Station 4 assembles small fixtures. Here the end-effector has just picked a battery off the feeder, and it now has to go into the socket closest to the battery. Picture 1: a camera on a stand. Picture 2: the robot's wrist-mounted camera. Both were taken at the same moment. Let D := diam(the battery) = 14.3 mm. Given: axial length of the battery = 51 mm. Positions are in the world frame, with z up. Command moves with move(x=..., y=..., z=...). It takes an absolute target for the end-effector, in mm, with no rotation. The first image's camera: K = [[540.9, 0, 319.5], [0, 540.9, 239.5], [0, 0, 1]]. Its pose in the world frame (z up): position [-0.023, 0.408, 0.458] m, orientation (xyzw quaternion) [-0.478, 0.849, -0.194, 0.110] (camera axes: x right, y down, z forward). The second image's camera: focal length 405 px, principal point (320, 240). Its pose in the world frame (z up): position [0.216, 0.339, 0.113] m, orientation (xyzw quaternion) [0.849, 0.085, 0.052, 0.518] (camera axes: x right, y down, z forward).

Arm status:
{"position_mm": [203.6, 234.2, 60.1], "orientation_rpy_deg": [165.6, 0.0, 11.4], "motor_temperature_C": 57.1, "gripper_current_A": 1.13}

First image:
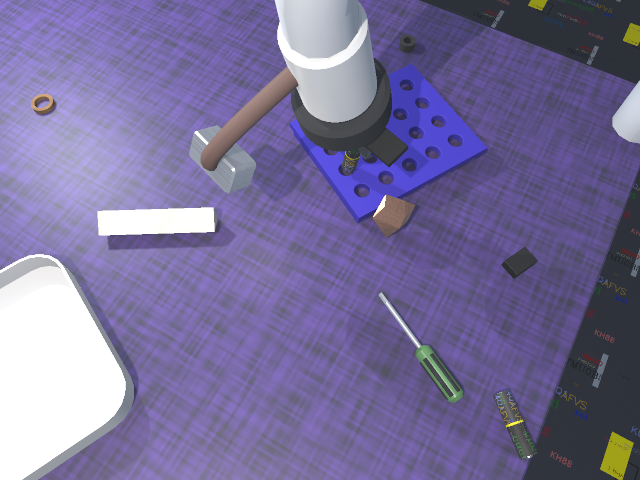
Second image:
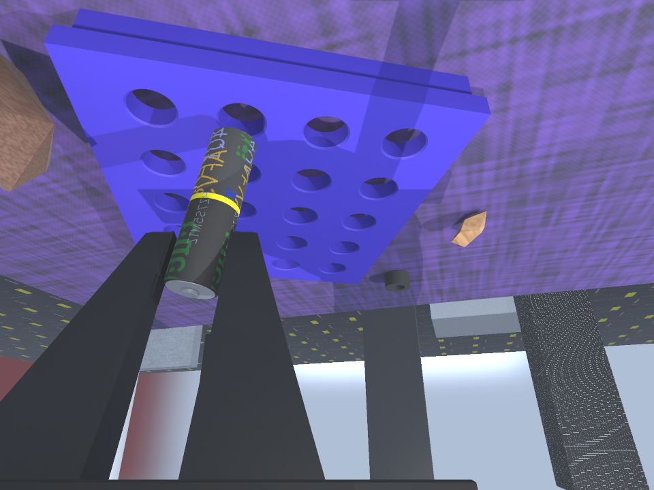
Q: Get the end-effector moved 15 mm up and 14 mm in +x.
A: move(x=217.6, y=234.2, z=75.1)

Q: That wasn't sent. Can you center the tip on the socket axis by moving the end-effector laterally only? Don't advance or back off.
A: move(x=205.2, y=235.6, z=60.1)
